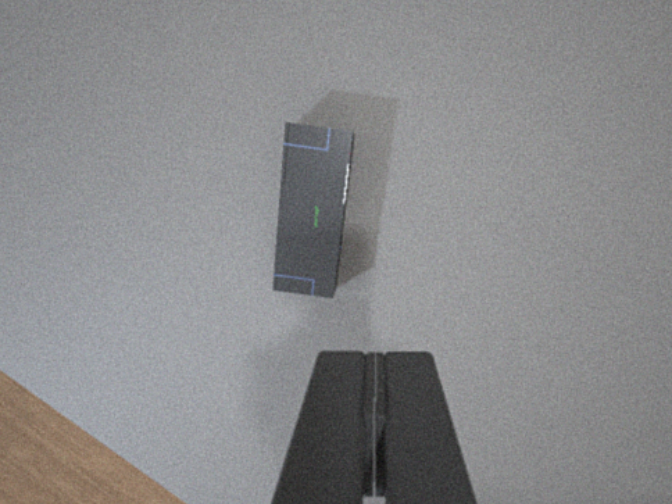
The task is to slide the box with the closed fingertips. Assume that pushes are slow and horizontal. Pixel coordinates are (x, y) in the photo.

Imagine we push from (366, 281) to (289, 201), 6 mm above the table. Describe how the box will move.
It slides, and turns clockwise by about 45° (seen from above).
